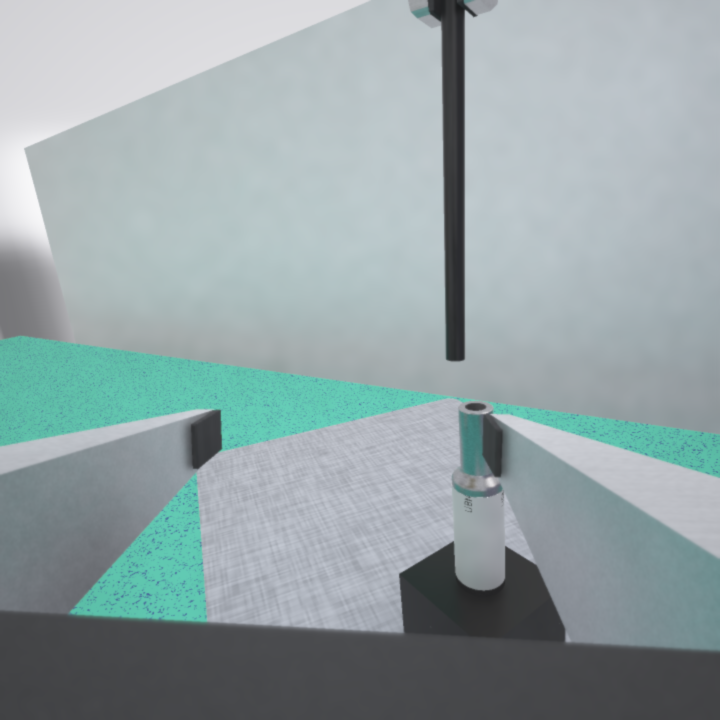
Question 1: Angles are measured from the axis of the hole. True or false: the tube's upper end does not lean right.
false
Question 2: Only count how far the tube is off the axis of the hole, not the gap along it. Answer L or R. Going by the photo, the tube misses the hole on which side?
L
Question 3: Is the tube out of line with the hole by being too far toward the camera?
Yes
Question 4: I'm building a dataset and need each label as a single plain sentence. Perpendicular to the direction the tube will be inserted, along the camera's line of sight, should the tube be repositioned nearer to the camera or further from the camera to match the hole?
It should be repositioned further from the camera.
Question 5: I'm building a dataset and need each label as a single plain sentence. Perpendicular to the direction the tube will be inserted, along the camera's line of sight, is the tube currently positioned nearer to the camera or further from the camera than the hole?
It is positioned nearer to the camera.
